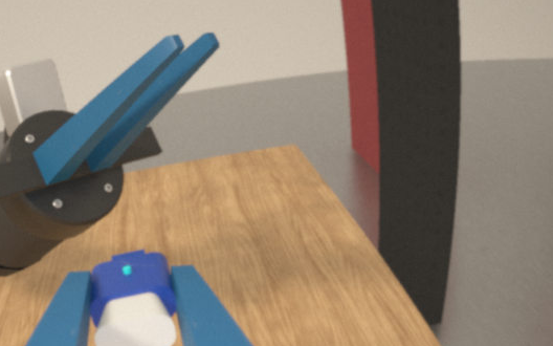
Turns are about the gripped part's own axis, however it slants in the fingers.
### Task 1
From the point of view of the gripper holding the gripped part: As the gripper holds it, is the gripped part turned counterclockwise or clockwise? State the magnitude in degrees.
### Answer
9° counterclockwise
